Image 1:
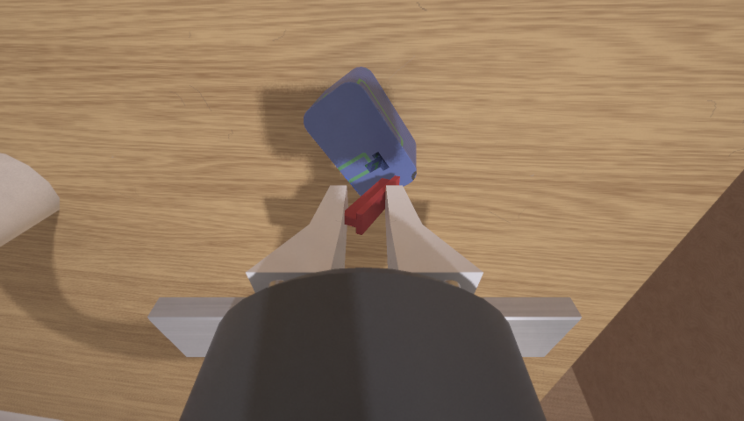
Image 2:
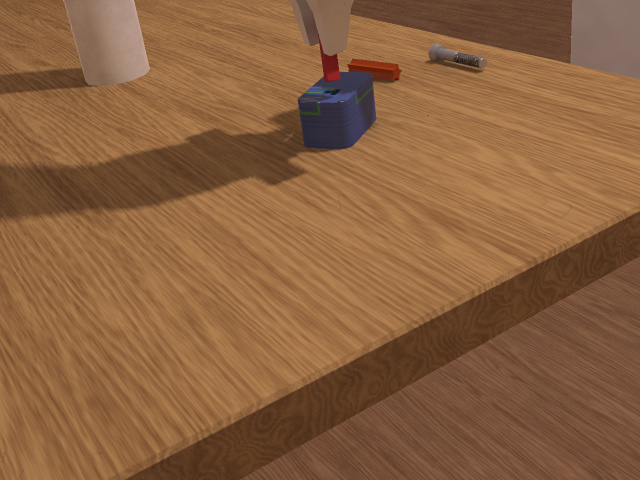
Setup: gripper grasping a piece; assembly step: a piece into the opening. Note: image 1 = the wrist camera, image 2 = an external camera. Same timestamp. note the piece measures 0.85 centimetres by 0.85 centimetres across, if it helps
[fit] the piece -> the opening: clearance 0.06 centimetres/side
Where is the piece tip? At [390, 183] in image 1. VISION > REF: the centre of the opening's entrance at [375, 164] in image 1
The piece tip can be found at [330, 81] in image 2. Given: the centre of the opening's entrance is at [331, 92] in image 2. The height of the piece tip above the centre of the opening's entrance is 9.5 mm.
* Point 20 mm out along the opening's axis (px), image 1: [370, 187]
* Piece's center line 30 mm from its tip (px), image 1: [362, 210]
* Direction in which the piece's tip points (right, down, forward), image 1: [0.41, -0.42, 0.81]
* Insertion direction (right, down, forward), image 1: [0.12, -0.61, 0.79]
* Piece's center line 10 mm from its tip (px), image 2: [328, 64]
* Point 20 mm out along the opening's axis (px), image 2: [327, 59]
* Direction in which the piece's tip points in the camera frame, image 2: [0.14, 0.98, 0.17]
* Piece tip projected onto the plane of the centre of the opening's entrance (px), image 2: [332, 96]
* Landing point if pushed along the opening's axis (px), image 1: [391, 172]

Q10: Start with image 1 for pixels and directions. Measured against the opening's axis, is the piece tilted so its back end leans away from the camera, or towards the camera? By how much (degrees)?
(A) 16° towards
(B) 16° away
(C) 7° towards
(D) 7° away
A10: C

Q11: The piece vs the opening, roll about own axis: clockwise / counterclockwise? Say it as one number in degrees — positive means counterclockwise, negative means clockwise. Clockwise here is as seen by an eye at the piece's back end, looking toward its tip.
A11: -35

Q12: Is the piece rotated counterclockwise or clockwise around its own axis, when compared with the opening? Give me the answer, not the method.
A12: Clockwise

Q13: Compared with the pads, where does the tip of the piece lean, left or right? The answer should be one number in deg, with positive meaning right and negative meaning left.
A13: 24

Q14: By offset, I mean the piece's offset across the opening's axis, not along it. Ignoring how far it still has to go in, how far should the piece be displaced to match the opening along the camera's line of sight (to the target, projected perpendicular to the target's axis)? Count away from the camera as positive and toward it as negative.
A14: -3.0 mm

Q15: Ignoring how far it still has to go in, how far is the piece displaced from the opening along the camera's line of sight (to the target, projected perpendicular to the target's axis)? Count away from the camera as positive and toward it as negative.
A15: +3.0 mm

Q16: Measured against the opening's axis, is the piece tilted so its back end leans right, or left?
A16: Left

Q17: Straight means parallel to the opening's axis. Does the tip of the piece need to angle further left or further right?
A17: Further left

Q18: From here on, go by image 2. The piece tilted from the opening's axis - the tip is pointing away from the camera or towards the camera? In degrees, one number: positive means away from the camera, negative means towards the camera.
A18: -19

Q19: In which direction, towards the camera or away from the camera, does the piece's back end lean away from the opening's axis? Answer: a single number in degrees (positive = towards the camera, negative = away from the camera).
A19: -19
